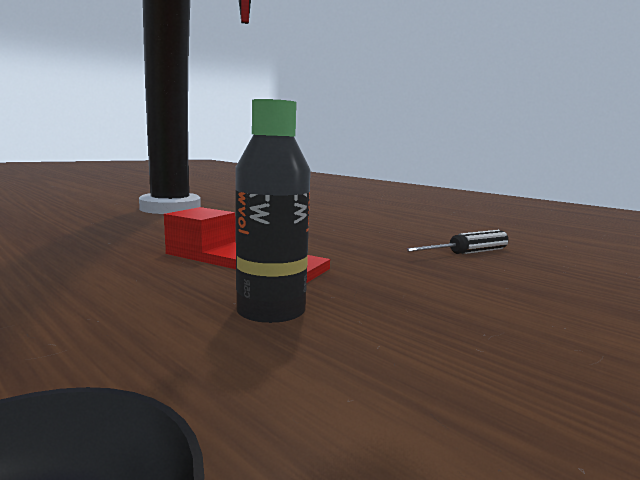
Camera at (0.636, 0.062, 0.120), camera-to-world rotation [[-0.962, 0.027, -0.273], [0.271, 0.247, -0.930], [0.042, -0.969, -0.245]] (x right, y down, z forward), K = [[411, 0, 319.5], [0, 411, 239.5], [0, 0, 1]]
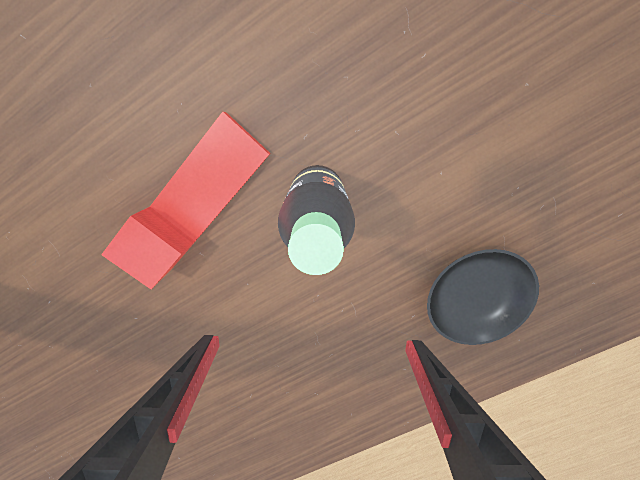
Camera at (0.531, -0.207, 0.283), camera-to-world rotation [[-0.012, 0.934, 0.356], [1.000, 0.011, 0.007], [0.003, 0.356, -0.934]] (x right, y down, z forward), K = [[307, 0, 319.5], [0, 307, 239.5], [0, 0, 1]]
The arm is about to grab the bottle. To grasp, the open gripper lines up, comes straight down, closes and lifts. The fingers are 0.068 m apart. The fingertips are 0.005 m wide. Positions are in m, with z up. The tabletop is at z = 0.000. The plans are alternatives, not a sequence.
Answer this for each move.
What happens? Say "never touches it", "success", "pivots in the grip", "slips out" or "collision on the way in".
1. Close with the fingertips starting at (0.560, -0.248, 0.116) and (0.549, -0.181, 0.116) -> never touches it
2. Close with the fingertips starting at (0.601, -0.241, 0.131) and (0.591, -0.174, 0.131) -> success
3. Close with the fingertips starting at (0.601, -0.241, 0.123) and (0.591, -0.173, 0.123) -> success
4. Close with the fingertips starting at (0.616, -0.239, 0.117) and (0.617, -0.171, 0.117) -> never touches it
